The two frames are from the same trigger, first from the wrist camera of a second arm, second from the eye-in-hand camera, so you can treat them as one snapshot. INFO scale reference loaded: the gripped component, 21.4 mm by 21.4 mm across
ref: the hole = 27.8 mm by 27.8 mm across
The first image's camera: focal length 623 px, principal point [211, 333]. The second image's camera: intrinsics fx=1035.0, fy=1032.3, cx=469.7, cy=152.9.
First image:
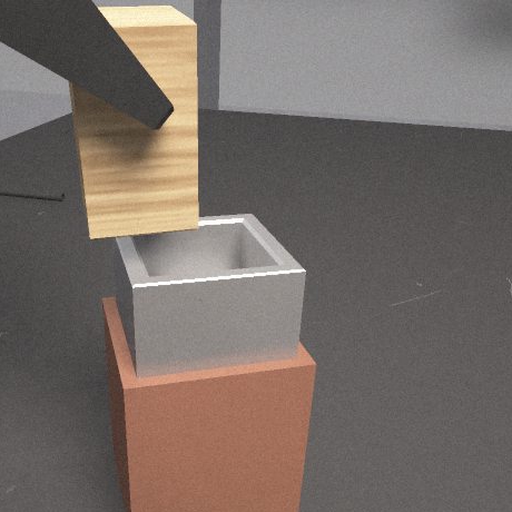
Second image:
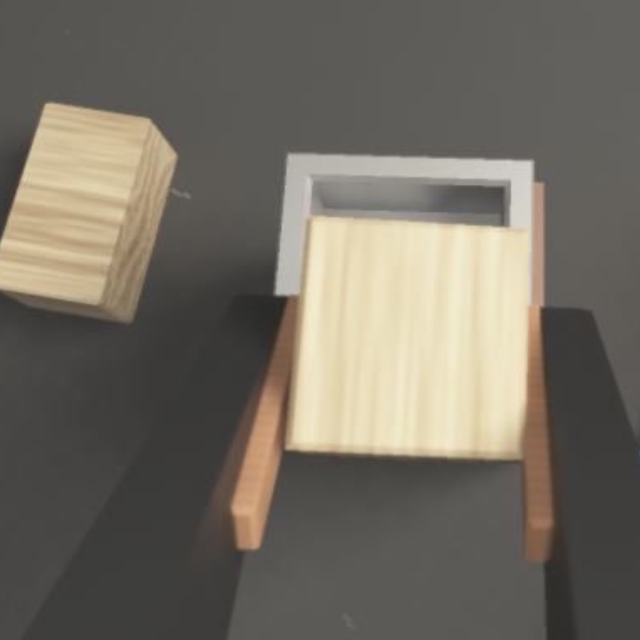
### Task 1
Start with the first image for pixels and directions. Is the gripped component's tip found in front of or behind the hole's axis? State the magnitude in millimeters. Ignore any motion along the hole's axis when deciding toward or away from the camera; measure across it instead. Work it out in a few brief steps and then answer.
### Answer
The first image: tip at [137, 214], hole at [200, 244]
The second image: tip at [403, 371], hole at [404, 277]
Let g be the gap along the axis, d the offset away from the first image's camera, and s the offset to the right in the first image
s ≈ -13.5 mm
In the first image it looks 5.9 mm out along the axis: 0.93 g + 0.37 d + 0.02 s = 5.9
In the second image it looks -2.3 mm across the axis (right is positive): -0.91 d + 0.41 s = -2.3
Solving: g = 8.0 mm, d = -3.6 mm
Answer: 3.6 mm in front

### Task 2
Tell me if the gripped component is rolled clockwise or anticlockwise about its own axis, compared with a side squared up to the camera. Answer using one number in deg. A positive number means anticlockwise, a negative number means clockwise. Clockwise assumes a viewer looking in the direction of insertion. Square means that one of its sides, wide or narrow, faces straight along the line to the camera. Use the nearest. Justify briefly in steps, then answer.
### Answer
Across its tip, its midline runs from [89, 219] to [184, 210]
Square to the camera, that would run from [89, 217] to [185, 212]
So it's rolled about 7° anticlockwise
Answer: 7

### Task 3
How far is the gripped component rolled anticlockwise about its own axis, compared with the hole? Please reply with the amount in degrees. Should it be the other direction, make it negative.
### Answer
-1

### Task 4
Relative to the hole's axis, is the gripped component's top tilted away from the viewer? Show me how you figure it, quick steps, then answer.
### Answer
Tip at [137, 214]
30 mm back along its center line: [127, 62]
If it were straight, that would be at [131, 60]
The difference has a component of 1.5 px toward the viewer
At about 0.71 px/mm, that's 1.5 / 0.71 = 2.1 mm
Its top leans asin(2.1 / 30) = 4° that way, so its tip points away from the viewer
Answer: No

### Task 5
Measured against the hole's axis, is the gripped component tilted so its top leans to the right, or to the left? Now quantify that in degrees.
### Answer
1° left

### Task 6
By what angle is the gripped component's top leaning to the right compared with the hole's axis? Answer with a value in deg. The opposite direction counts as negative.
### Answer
-1
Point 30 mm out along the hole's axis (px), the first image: [202, 103]
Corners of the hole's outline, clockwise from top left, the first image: [130, 227], [242, 219], [280, 263], [149, 275]
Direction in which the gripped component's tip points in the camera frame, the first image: [0.00, 0.83, 0.56]
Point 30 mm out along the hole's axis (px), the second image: [393, 219]
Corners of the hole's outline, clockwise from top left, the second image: [311, 179], [505, 184], [502, 381], [296, 375]
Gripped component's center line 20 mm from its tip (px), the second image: [407, 354]
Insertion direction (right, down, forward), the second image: [-0.02, 0.33, 0.94]
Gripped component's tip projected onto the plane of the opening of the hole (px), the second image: [406, 379]
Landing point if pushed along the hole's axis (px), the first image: [139, 250]

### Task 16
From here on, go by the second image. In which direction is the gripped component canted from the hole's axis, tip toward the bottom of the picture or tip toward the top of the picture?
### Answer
Up
